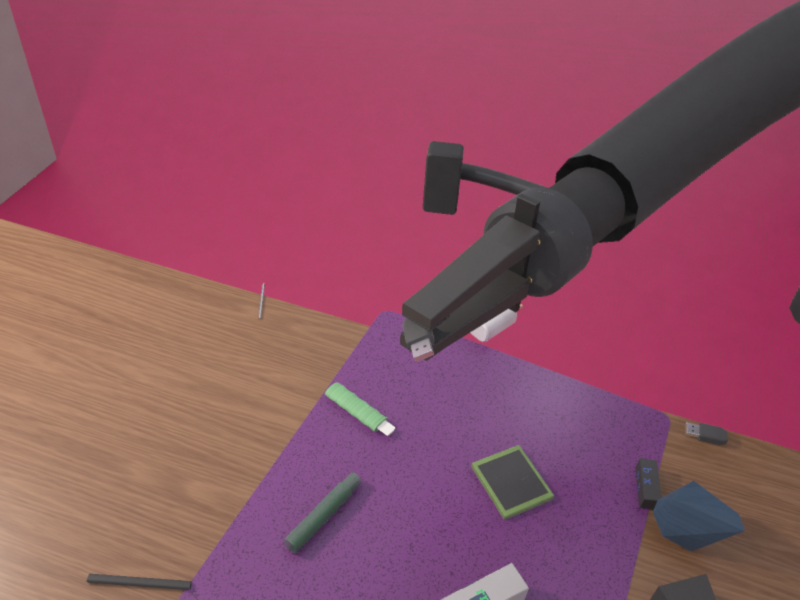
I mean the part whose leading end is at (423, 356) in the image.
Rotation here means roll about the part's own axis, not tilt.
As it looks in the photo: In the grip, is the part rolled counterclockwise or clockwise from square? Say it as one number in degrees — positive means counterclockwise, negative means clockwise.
+26
